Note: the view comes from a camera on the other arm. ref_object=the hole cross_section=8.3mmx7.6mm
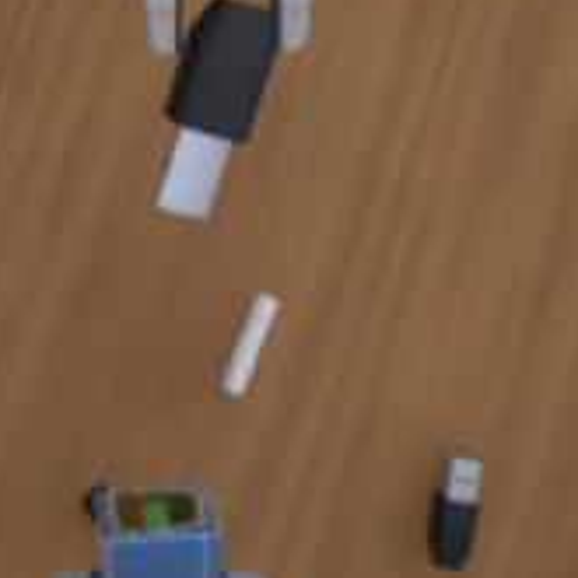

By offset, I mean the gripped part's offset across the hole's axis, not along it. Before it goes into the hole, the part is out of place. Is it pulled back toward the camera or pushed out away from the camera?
Pushed out
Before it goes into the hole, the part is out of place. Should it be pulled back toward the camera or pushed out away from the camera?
Pulled back
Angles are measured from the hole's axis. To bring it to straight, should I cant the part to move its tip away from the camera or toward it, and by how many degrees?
Tip away from the camera, 2°
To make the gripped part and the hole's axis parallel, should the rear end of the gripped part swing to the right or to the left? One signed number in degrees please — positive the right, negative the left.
-19
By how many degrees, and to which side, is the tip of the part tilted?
19° to the left
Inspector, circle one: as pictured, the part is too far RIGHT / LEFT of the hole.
Right
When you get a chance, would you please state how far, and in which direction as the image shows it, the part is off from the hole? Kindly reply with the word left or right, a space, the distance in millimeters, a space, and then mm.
right 3.1 mm
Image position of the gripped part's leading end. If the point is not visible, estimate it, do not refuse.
(178, 209)
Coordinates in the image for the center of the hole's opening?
(156, 509)
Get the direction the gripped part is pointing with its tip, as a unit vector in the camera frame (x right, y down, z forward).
[-0.30, 0.95, 0.02]
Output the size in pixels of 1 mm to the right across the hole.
10.9
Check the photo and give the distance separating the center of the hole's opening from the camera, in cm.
13.6 cm
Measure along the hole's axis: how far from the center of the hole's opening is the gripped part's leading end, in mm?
12.4 mm
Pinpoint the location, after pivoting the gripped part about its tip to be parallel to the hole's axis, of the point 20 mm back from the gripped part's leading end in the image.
(175, 69)
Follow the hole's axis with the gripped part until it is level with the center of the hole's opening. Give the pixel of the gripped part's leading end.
(180, 295)
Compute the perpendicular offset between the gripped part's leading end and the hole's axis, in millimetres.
71.2
